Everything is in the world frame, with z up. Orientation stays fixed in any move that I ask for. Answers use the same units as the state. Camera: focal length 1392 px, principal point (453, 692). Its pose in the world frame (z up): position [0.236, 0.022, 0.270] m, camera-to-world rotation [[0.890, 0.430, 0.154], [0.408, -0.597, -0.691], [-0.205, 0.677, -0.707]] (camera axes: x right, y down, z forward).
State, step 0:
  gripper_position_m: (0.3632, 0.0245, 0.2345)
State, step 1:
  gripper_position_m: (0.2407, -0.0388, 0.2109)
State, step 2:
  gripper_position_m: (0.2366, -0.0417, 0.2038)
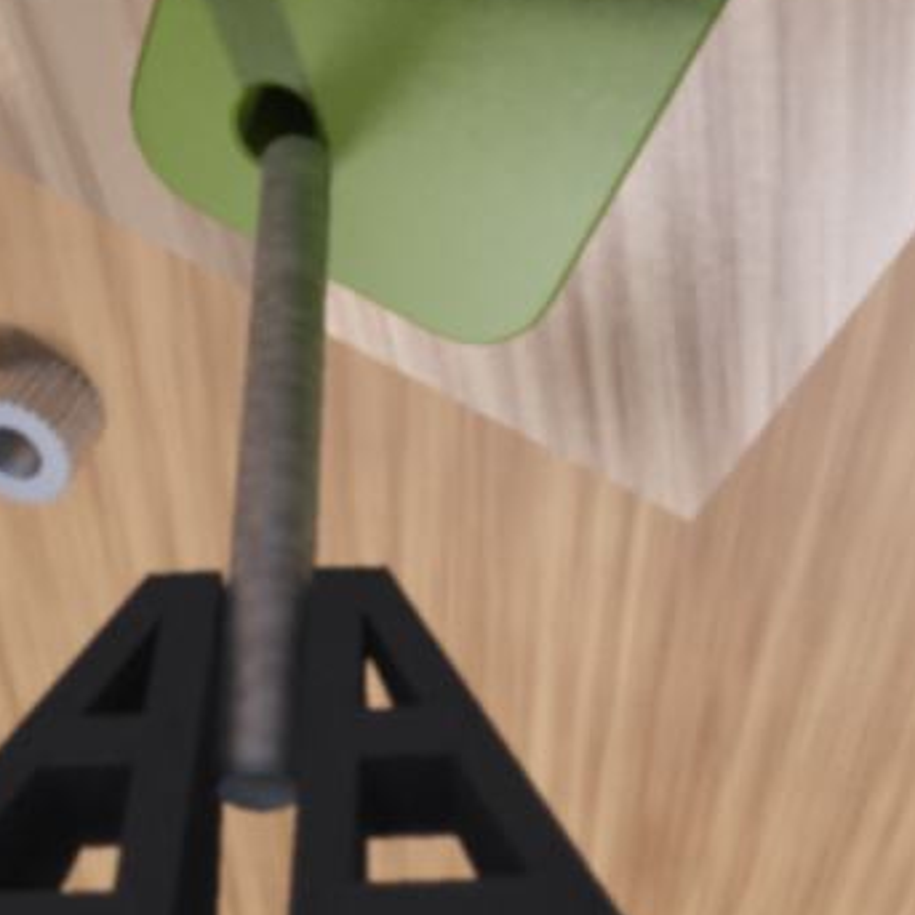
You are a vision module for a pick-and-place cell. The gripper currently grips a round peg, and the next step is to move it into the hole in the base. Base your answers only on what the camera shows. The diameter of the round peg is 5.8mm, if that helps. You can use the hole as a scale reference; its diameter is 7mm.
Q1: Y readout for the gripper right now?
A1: -0.0417 m

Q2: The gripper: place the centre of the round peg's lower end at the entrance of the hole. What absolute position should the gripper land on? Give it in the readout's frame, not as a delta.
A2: (0.2336, -0.0409, 0.2018)
